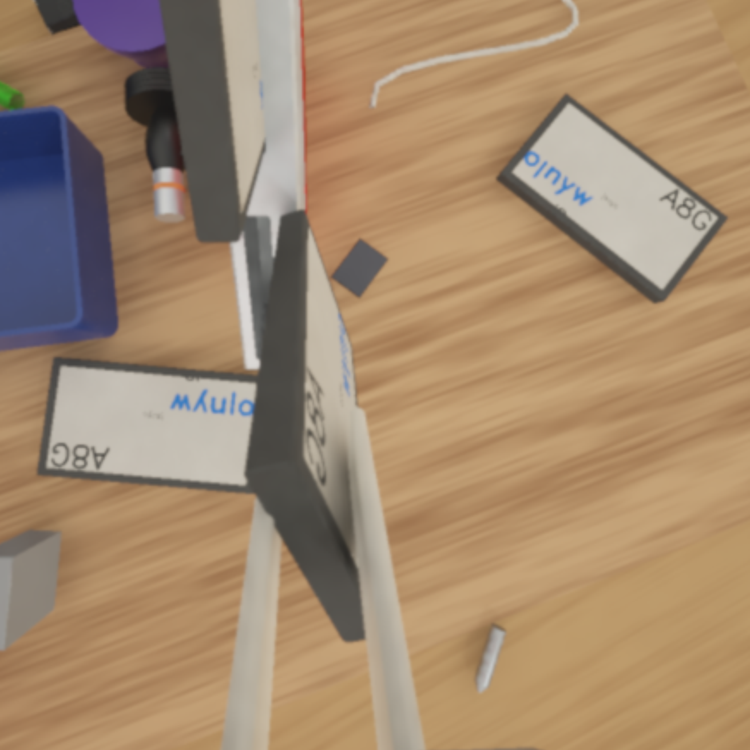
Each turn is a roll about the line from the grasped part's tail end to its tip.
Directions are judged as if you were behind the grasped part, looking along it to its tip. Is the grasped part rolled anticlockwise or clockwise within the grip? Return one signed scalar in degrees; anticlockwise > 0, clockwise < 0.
17

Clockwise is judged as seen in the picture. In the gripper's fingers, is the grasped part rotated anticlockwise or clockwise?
anticlockwise

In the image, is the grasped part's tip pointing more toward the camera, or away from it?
away

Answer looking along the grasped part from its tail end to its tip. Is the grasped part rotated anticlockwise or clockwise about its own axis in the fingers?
anticlockwise
